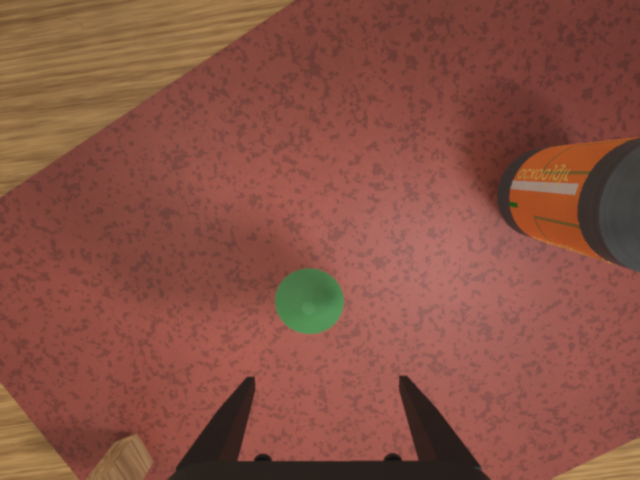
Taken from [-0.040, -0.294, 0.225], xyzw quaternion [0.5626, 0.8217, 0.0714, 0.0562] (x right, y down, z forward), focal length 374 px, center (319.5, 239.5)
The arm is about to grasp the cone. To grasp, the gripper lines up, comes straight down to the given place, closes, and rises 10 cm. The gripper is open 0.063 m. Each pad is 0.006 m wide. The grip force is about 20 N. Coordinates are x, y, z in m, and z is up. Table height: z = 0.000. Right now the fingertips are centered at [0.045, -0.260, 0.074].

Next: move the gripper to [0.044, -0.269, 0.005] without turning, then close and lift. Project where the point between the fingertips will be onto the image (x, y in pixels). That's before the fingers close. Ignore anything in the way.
[313, 313]

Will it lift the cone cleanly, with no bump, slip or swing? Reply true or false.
false
